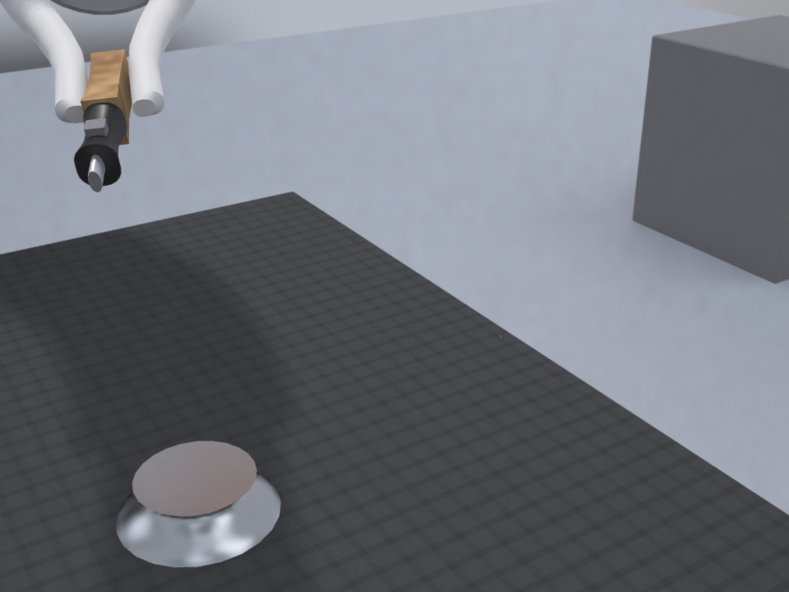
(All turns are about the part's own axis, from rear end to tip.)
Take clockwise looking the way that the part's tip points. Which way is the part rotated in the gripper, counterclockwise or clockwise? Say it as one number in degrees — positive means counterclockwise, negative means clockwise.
-4
